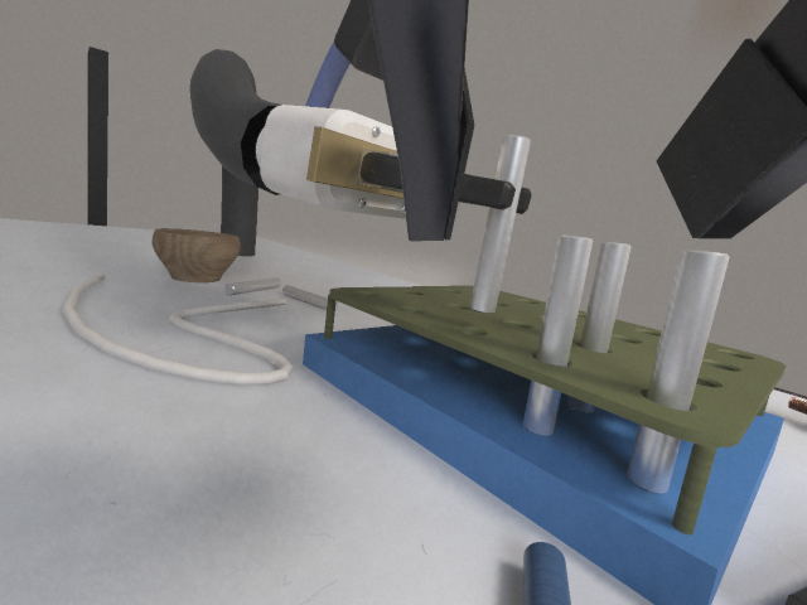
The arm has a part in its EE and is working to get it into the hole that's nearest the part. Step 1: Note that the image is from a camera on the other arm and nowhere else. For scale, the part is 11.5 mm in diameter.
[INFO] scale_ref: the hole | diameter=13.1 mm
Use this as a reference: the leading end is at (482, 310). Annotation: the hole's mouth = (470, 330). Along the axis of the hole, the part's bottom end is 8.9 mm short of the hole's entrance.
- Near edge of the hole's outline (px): (470, 333)
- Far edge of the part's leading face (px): (482, 308)
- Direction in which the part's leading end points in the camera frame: [-0.15, 0.97, 0.19]
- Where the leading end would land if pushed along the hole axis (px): (478, 329)
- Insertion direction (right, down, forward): [-0.13, 0.98, 0.17]
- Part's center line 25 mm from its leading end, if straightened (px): (491, 256)

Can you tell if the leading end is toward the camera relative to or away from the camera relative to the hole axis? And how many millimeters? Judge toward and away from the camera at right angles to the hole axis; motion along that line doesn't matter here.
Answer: Unclear from this view: probably between 0 mm and 11 mm away. A closer look or another angle would help.

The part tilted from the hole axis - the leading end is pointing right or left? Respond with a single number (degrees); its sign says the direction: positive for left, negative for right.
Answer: 2

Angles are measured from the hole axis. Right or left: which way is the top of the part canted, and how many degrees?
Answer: Right, 2 degrees
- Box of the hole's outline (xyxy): [456, 326, 485, 334]

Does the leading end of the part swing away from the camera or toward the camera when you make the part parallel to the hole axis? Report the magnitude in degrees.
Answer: 1° toward
